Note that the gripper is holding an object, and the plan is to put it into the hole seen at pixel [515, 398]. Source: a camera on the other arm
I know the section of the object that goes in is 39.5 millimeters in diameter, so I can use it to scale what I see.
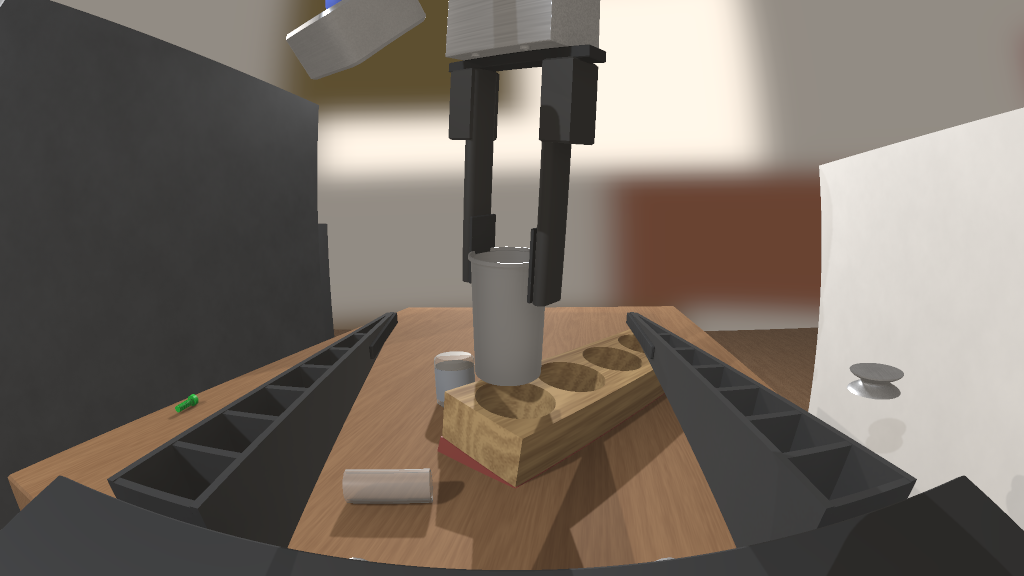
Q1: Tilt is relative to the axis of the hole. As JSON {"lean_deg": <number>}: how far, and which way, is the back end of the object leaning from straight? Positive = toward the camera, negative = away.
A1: {"lean_deg": 3}

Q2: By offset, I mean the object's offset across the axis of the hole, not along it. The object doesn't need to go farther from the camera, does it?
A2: No, it doesn't.

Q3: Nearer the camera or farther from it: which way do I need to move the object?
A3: Nearer the camera.

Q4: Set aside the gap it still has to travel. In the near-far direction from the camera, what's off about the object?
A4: It's too far from the camera.

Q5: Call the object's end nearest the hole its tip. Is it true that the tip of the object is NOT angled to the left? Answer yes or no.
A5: yes

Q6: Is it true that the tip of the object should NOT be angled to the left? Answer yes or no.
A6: no

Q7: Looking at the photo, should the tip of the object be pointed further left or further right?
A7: It should be pointed further left.

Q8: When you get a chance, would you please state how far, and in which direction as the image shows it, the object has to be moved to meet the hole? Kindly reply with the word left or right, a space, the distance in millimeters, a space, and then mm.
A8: right 6.4 mm

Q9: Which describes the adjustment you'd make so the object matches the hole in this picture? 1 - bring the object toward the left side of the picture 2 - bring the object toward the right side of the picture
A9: 2
